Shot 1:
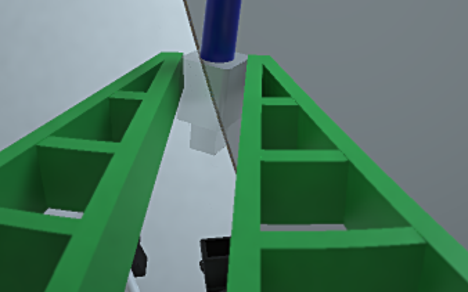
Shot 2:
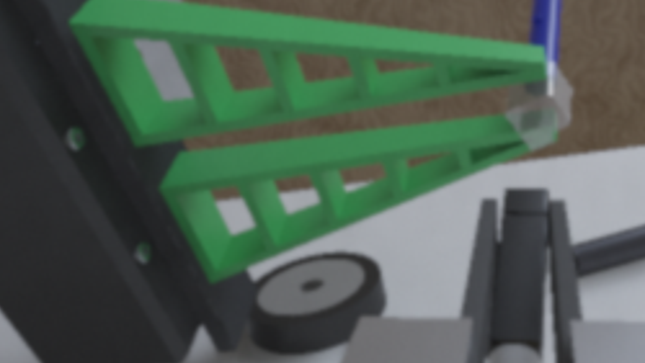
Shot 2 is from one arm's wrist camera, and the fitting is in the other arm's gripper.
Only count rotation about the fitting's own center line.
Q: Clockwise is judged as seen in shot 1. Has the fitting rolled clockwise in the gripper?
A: yes
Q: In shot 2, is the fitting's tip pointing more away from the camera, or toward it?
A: toward
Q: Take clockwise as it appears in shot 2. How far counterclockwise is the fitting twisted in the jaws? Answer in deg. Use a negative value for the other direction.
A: 21
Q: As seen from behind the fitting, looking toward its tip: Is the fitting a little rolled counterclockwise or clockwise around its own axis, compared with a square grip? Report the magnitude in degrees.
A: 21° clockwise
